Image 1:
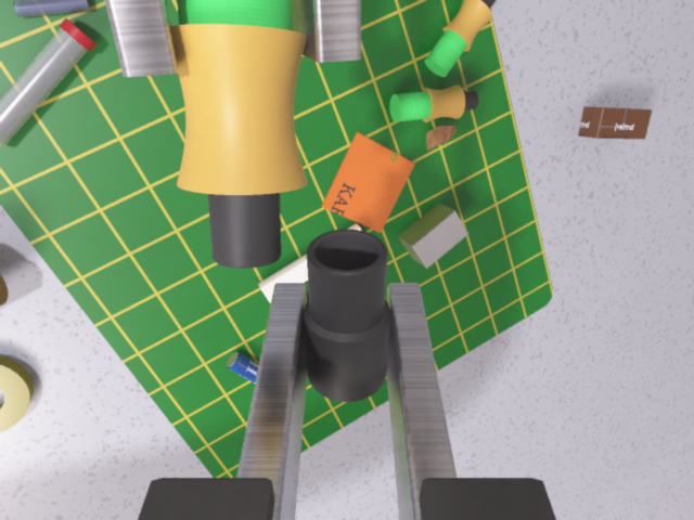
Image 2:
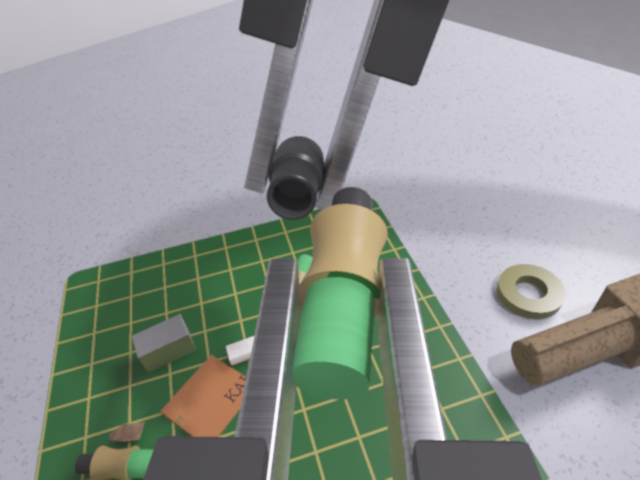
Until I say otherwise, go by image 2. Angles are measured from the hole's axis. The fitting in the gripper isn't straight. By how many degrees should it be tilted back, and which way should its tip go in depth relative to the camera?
16°, tip away from the camera
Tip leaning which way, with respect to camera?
Toward the camera.
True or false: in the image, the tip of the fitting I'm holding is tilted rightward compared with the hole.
True
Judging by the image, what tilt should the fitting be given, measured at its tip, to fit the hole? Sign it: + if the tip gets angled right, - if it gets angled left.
-5°
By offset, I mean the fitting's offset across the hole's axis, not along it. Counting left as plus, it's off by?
-21 mm
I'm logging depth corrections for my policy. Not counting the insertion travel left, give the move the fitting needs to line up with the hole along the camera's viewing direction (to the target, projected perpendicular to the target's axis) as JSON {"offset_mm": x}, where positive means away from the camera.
{"offset_mm": 1}
